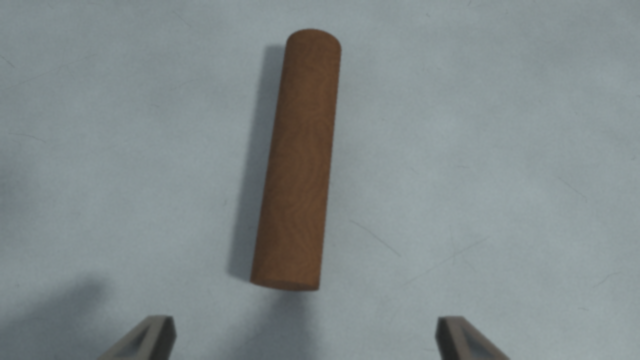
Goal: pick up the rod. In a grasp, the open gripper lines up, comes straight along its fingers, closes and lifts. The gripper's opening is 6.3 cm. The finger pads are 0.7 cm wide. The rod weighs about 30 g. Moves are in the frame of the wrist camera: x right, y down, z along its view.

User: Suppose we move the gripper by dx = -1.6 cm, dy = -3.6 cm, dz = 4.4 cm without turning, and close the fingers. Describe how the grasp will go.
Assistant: The fingers miss it, and close on air.

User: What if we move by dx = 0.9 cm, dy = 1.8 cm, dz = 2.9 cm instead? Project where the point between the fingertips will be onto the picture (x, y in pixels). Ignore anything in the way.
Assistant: (337, 352)

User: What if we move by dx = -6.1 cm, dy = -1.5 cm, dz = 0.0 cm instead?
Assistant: (54, 264)

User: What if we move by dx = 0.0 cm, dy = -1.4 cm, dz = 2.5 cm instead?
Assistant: (308, 250)

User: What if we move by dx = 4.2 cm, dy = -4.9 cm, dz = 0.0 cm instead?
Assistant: (480, 121)

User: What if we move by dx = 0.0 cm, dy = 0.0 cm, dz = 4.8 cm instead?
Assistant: (310, 280)
